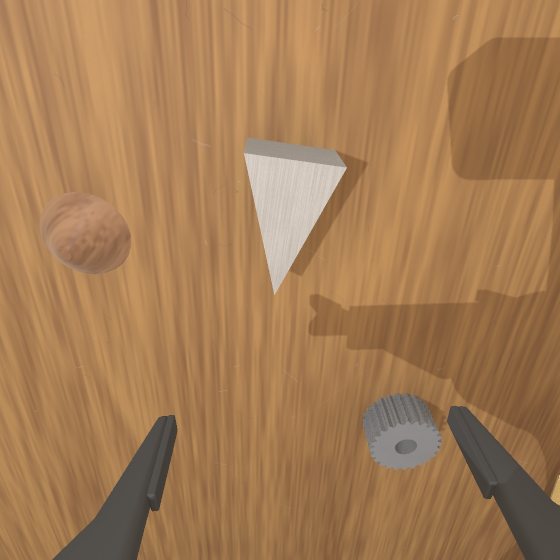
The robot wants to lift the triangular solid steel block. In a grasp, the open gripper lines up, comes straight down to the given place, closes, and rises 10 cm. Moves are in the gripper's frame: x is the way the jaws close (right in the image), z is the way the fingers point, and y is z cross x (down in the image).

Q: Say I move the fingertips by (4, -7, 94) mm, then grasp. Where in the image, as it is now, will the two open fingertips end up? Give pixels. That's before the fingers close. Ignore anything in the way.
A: (222, 252) and (383, 247)

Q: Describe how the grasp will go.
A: It's held firmly, and lifts cleanly.
